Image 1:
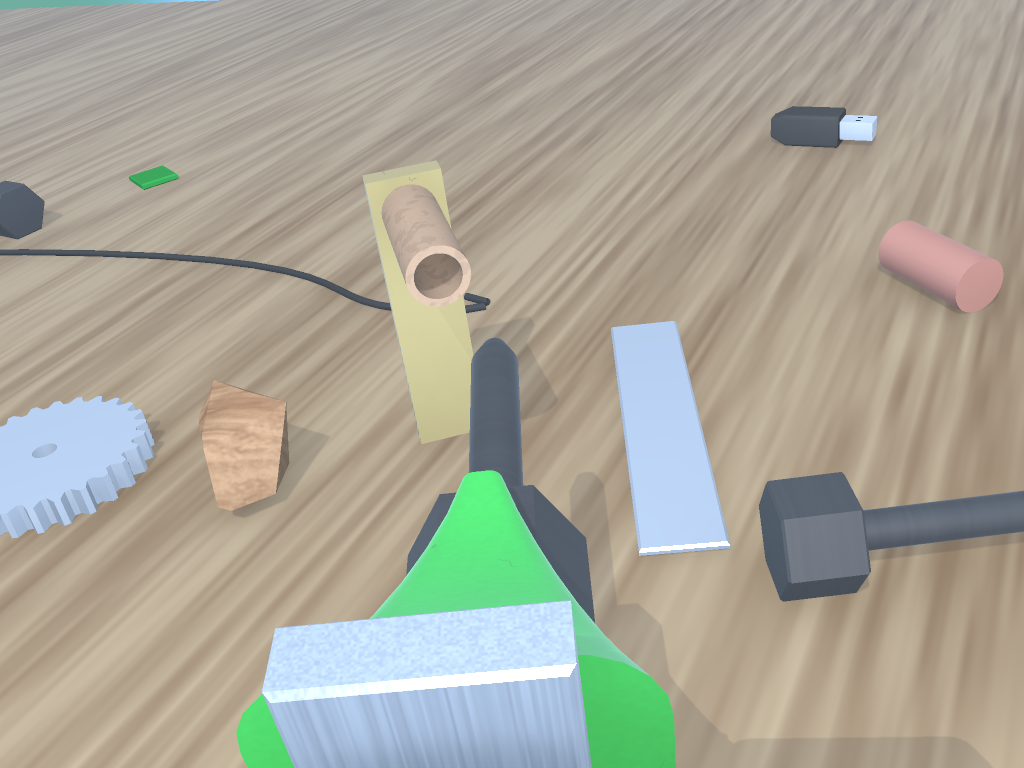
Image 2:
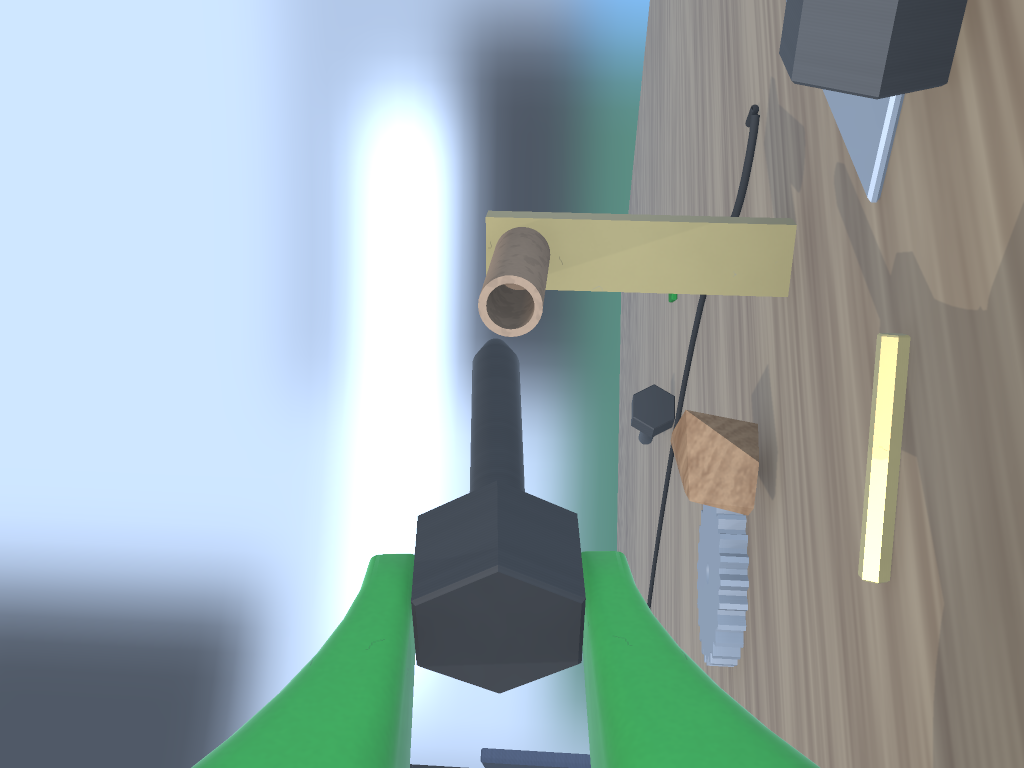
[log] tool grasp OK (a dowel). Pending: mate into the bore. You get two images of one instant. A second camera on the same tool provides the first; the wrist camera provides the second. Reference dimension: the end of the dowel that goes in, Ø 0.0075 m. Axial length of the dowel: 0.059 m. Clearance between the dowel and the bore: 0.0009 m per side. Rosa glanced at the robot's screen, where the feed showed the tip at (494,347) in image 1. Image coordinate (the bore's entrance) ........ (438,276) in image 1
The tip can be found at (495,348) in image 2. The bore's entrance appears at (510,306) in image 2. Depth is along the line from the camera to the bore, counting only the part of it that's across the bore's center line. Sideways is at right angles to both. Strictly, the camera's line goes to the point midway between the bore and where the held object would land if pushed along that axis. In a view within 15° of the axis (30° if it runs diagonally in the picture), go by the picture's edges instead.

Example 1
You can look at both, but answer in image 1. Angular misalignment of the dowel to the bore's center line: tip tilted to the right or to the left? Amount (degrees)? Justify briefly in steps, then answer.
Tip at (494,347)
20 mm back along its center line: (495,425)
If it were straight, that would be at (524,409)
The difference has a component of 33.0 px to the left
At about 6.8 px/mm, that's 33.0 / 6.8 = 4.9 mm
Its rear end leans asin(4.9 / 20) = 14° that way, so its tip points to the right
=> right, 14°
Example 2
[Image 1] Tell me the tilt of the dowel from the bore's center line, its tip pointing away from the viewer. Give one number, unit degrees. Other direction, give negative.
-2
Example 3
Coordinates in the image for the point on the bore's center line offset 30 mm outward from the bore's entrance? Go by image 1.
(469,348)
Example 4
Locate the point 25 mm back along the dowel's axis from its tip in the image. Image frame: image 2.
(496,447)
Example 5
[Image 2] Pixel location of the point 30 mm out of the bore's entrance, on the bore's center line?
(496,366)
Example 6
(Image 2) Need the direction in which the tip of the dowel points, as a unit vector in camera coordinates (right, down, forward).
[-0.02, -0.60, 0.80]
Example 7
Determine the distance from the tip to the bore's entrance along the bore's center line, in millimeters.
31.7 mm
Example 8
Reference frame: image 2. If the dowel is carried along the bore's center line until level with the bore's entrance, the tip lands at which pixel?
(510,287)
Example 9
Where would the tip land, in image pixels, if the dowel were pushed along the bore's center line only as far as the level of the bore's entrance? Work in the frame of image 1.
(458,272)
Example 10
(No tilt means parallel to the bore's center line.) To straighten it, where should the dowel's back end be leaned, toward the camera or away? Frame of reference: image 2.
It should be leaned toward the camera.
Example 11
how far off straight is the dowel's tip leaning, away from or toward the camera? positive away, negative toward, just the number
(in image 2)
-12°
